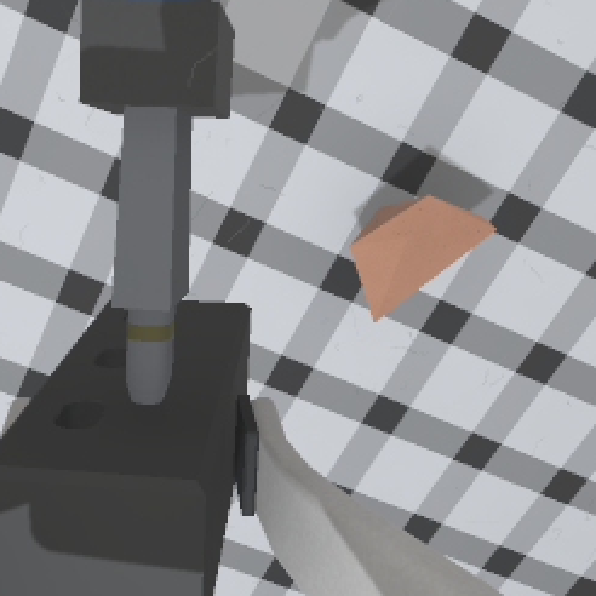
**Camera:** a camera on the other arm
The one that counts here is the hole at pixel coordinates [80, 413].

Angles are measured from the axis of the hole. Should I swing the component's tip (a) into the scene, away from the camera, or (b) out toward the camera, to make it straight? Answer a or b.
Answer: a

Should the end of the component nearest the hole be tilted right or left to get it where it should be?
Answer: right

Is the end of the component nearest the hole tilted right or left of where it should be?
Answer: left

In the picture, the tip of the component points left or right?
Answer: left

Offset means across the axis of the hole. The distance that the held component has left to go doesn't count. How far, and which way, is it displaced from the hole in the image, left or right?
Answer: 9.8 mm right

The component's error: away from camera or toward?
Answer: Toward the camera.

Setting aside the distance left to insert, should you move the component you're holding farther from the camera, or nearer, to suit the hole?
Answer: Farther
